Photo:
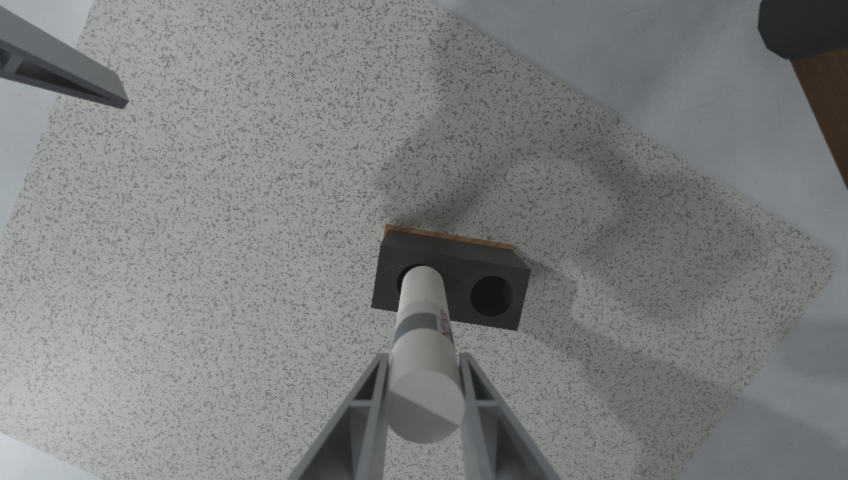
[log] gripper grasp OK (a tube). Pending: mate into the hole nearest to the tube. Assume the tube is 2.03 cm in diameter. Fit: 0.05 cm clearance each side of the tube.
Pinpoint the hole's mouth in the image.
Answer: (418, 284)

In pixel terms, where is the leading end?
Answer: (422, 285)

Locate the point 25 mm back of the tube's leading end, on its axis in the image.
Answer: (423, 302)

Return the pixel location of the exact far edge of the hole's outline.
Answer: (418, 304)

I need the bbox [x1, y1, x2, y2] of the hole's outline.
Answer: [396, 263, 439, 304]

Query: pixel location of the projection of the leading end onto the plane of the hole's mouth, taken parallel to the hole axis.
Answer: (422, 283)

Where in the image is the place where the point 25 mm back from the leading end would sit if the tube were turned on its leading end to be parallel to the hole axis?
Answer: (423, 302)

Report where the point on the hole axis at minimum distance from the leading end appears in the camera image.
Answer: (418, 286)

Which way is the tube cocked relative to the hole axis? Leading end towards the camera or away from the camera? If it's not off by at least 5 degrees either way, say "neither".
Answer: neither

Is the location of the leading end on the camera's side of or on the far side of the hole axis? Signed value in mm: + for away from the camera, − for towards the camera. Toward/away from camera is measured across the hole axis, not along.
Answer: -0.3

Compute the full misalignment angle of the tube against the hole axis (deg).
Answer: 0
